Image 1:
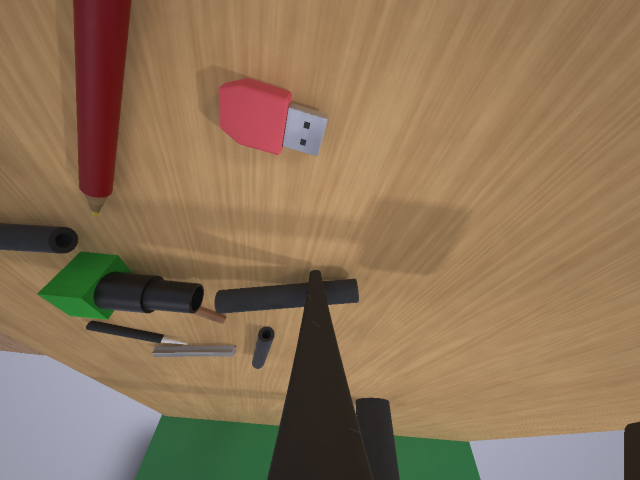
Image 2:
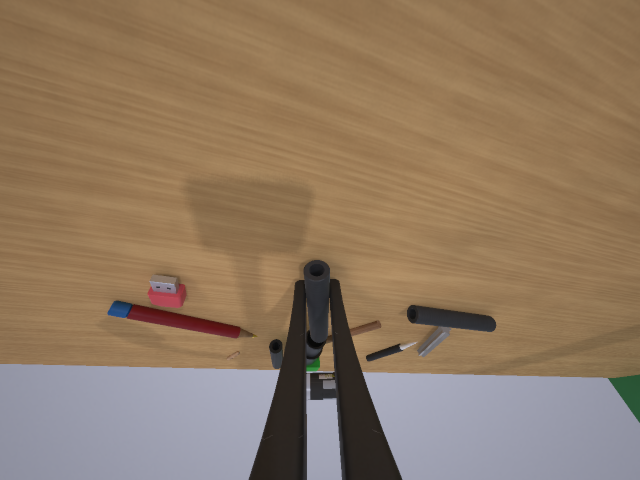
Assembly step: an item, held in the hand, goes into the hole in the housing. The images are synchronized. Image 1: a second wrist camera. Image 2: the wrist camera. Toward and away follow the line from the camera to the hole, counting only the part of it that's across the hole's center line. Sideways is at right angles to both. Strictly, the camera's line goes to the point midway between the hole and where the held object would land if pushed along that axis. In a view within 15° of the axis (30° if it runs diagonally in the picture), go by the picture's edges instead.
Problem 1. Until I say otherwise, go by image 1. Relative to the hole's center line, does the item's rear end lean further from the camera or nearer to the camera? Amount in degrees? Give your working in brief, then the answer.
If it were straight, the item would be seen about 72° from end-on
It's seen about 64° from end-on
Its rear end leans 72 - 64 = 8° nearer to the camera, so its tip points further from the camera
So: 8 degrees nearer
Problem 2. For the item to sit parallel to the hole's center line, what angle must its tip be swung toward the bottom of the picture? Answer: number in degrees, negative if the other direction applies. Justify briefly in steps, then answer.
Tip at [220, 301]
50 mm back along its center line: [307, 294]
If it were straight, that would be at [307, 310]
The difference has a component of 15.2 px toward the top of the picture
At about 1.82 px/mm, that's 15.2 / 1.82 = 8.4 mm
Its rear end leans asin(8.4 / 50) = 10° that way, so its tip points toward the bottom of the picture
So: -10
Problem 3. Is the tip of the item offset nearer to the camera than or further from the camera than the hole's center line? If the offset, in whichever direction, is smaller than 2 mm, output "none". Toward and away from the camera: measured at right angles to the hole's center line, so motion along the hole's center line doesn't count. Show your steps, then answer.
Image 1: tip at [220, 301], hole at [197, 298]
Image 2: tip at [319, 333], hole at [316, 337]
Let g be the gap along the axis, d the offset away from image 1's camera, and s the offset downward in image 1
s ≈ 0.6 mm
In image 1 it looks 11.9 mm out along the axis: 0.92 g + 0.39 d = 11.9
In image 2 it looks 3.7 mm out along the axis: 0.33 g + 0.81 d - 0.48 s = 3.7
Solving: g = 13.1 mm, d = -0.4 mm
So: none
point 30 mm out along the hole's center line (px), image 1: [250, 303]
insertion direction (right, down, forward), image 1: [-0.99, -0.11, -0.05]
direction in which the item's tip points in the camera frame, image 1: [-1.00, 0.09, 0.04]
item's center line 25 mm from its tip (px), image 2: [318, 318]
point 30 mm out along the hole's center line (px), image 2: [323, 324]
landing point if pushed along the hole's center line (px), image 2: [315, 338]
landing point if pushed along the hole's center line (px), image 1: [196, 299]
